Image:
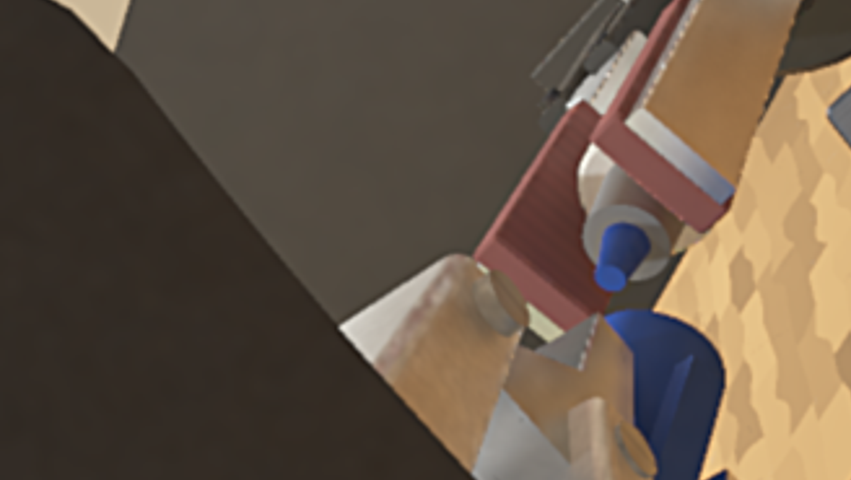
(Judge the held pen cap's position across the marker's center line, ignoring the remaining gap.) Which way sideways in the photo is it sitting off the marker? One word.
right
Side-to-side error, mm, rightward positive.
8.0 mm
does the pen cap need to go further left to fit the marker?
yes
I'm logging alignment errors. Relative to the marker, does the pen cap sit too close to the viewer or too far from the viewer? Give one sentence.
It sits too far from the viewer.
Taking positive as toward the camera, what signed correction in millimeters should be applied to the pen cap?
+1.1 mm
